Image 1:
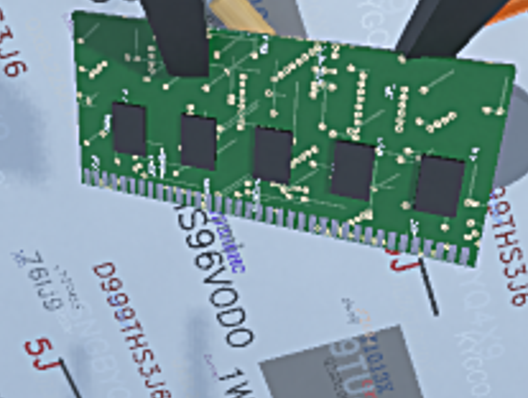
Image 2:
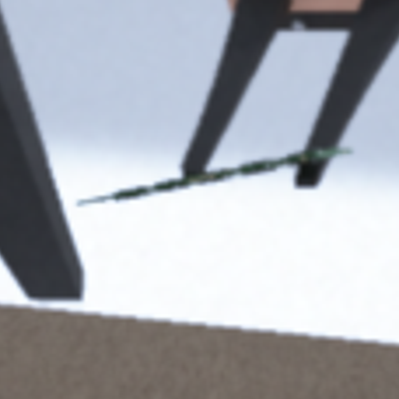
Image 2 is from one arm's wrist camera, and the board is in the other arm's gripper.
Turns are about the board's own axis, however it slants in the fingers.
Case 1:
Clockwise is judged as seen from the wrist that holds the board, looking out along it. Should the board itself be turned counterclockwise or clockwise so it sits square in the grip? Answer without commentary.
Counterclockwise

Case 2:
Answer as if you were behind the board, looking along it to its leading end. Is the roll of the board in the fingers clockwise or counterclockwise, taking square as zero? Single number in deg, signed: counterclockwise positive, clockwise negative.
-14
